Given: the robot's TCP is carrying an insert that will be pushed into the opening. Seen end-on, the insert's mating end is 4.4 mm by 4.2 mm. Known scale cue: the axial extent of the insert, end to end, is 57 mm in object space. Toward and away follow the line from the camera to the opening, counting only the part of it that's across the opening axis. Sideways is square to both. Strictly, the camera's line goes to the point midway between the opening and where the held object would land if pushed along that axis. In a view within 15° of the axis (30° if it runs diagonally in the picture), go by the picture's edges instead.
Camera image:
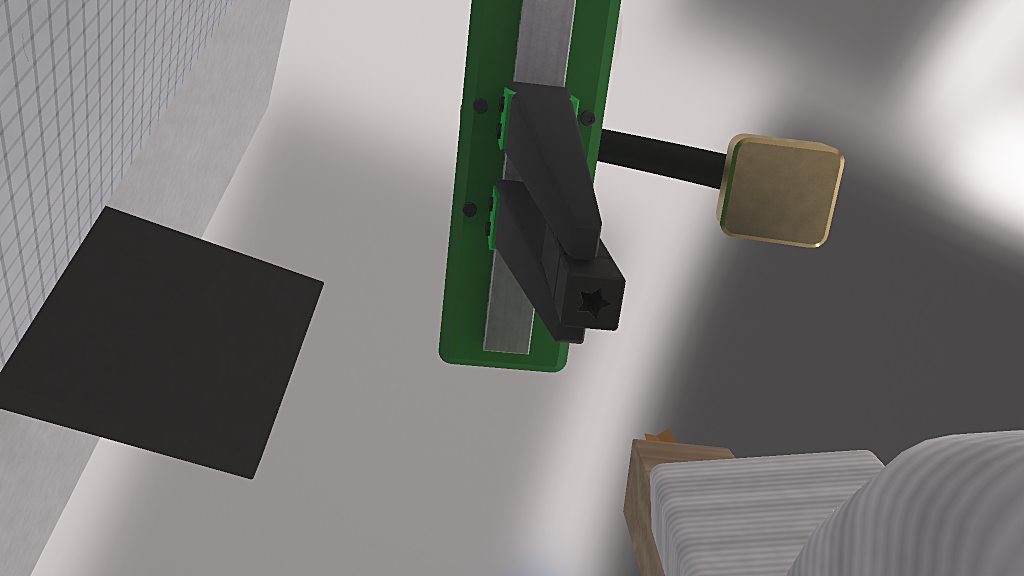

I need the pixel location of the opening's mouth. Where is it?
[593, 302]
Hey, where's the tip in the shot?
[658, 445]
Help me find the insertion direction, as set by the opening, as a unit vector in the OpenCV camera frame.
[-0.05, -0.32, 0.95]
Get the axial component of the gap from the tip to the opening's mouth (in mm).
44 mm
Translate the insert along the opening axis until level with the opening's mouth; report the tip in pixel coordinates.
[597, 308]
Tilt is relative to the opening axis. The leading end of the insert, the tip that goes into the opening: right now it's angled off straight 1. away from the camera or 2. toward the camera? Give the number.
1
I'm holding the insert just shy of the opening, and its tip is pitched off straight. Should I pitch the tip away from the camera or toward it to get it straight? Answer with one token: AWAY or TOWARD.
TOWARD
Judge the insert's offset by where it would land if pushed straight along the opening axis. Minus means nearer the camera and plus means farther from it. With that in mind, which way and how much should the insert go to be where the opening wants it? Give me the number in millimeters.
-1 mm
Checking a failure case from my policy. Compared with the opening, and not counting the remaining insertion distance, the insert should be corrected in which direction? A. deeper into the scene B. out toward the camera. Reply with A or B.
B
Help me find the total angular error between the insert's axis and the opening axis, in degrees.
10°
